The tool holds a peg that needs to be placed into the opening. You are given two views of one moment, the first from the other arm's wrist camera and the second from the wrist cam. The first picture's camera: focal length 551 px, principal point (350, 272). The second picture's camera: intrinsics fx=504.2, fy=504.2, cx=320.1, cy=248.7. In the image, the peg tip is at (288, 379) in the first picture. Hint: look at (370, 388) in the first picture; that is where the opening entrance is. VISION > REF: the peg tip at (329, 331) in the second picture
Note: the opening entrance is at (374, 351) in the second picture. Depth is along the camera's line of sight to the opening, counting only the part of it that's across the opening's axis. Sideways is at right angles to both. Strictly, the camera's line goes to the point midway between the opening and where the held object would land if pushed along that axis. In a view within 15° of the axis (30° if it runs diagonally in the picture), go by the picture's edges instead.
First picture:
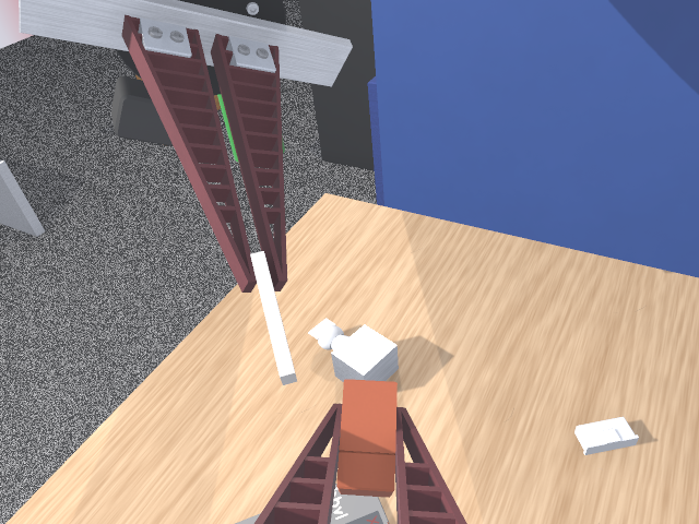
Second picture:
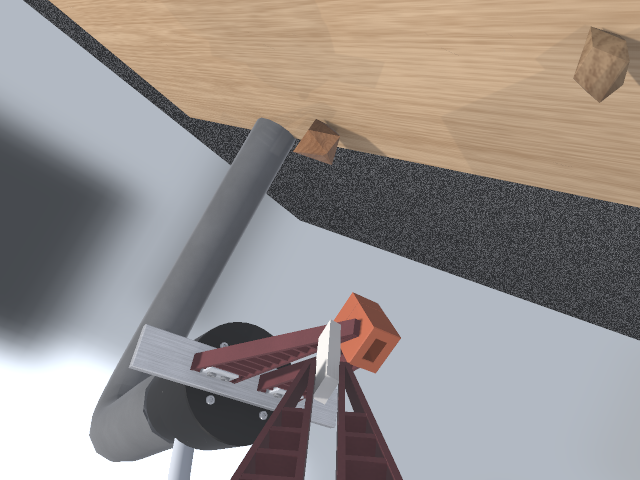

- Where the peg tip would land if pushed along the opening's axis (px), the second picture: (328, 328)
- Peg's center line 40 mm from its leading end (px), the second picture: (325, 387)
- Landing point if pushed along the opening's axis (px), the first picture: (288, 385)
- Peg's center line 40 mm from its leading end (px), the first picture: (260, 262)

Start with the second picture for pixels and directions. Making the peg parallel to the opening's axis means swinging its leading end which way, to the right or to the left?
Left

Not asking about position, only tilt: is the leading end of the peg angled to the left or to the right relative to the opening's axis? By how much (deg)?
Right, 10.7°

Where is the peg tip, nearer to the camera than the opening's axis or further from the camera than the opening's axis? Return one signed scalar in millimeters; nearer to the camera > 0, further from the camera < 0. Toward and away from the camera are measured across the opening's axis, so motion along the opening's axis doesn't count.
21
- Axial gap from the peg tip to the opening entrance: 2 mm
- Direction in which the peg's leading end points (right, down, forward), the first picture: [0.28, 0.85, -0.44]
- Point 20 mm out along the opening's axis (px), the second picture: (393, 384)
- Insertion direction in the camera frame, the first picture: [-0.06, 0.89, -0.44]
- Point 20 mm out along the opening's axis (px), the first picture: (373, 323)

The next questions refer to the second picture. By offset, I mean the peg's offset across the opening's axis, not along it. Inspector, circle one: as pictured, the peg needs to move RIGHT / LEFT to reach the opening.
Right

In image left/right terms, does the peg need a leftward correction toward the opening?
No

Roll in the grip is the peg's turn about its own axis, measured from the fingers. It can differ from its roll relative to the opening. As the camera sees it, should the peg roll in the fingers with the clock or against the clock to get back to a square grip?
against the clock

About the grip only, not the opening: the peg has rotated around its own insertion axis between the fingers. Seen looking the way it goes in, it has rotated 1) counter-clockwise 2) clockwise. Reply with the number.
2

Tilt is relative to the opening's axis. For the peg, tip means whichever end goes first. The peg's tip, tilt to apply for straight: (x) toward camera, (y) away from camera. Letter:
x
